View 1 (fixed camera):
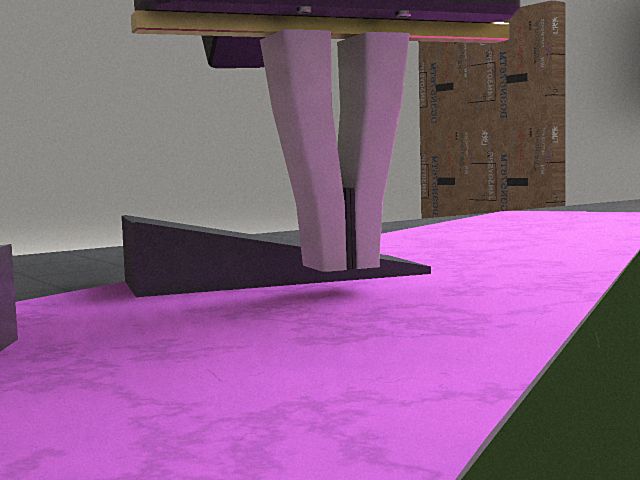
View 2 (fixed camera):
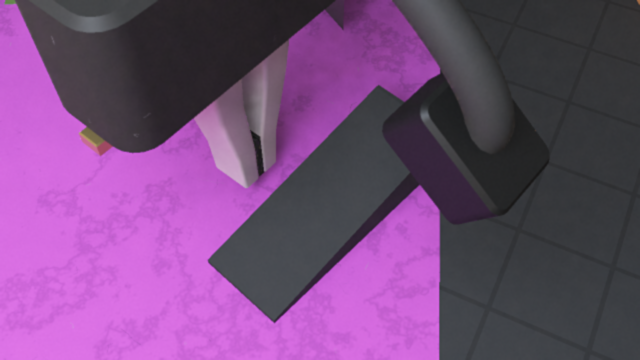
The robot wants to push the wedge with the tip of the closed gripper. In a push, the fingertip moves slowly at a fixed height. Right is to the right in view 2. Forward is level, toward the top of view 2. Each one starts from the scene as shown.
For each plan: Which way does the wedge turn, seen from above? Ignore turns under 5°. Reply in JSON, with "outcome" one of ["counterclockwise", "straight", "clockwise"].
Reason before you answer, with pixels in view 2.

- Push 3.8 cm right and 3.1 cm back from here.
Center of mass: (351, 181)
Path: (246, 163) to (327, 220)
Looking along the push, its line passes 2.3 cm right of the center of mass.
Pushing on the right turns it counterclockwise.
Answer: {"outcome": "counterclockwise"}

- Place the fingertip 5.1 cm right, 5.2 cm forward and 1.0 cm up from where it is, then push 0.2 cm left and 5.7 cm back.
Center of mass: (351, 181)
Path: (353, 67) to (352, 160)
The line of the push goes through the center of mass.
The fingertip meets that side 48° from head-on, so it slides along it, and the force ends up left of the center of mass.
That turns it clockwise.
Answer: {"outcome": "clockwise"}

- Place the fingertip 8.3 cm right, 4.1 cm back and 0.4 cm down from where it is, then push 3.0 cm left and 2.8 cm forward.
Center of mass: (351, 181)
Path: (430, 245) to (360, 191)
Looking along the push, its line passes 0.1 cm right of the center of mass.
That leaves almost no lever to turn it.
Answer: {"outcome": "straight"}
